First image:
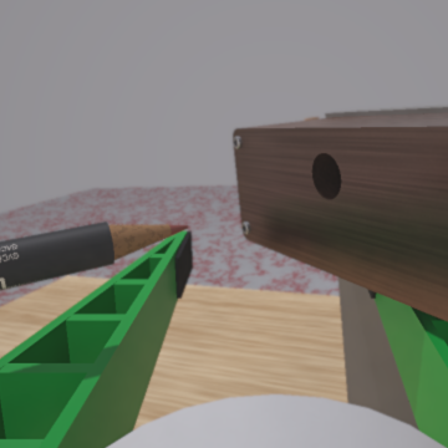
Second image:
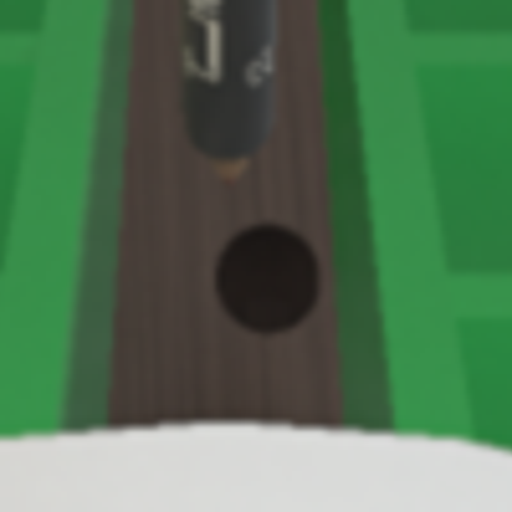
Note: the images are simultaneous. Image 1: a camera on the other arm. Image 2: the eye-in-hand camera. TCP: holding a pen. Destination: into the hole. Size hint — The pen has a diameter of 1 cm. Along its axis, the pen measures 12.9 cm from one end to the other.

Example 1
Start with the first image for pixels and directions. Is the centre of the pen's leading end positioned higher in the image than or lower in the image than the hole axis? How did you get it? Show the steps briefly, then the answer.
Leading end at (187,226), hole at (326,176)
Gap along the axis ≈ 45.0 mm
Pushed straight in, it lands at (331,194)
Its miss has a component of 19.1 px down in the image
Scale that way ≈ 3.39 px/mm
Offset = 19.1 / 3.39 = 5.6 mm
=> lower

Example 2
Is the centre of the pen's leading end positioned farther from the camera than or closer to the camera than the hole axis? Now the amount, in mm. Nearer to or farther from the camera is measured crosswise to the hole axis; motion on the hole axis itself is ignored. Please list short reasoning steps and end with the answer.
The first image: leading end at (187,226), hole at (326,176)
The second image: leading end at (228,181), hole at (268,278)
Let g be the gap along the axis, d the offset away from the first image's camera, and s the offset downward in the first image
s ≈ 5.6 mm
In the first image it looks 35.8 mm out along the axis: 0.81 g + 0.59 d - 0.01 s = 35.8
In the second image it looks 10.1 mm out along the axis: 0.28 g + 0.91 d - 0.32 s = 10.1
Solving: g = 44.8 mm, d = -0.7 mm
=> closer, 0.7 mm

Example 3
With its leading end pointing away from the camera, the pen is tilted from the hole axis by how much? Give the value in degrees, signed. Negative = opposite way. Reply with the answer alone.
-3
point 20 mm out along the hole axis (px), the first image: (268,187)
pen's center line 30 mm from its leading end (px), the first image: (55,254)
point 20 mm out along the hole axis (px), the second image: (270,230)
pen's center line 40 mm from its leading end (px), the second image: (227,35)
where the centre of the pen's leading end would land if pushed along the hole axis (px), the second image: (228,294)
